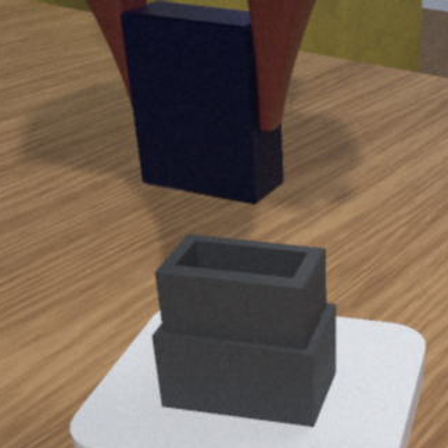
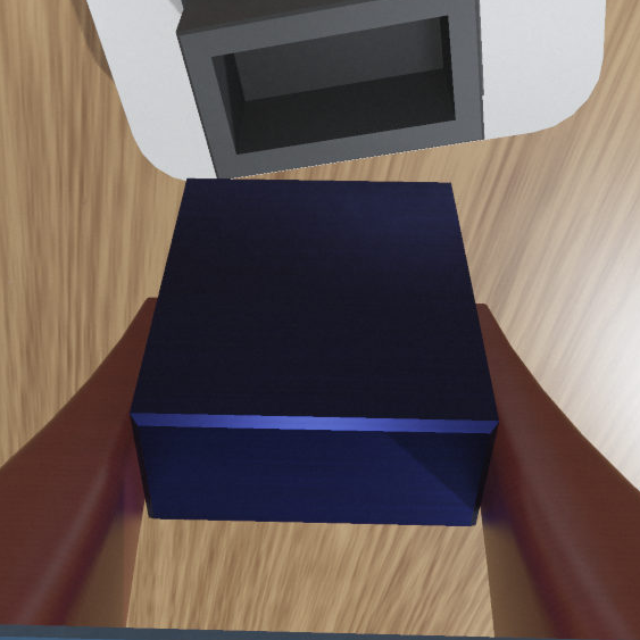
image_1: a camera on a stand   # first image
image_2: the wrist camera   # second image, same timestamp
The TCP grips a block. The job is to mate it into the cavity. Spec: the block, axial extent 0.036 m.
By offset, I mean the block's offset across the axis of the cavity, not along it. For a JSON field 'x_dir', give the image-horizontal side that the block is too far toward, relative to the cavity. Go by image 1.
left
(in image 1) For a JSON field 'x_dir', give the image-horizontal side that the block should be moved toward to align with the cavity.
right
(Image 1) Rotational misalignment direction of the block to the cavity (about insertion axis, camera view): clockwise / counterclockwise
clockwise
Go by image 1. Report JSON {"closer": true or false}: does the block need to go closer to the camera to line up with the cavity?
{"closer": false}
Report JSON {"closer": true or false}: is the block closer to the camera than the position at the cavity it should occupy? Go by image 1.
{"closer": true}
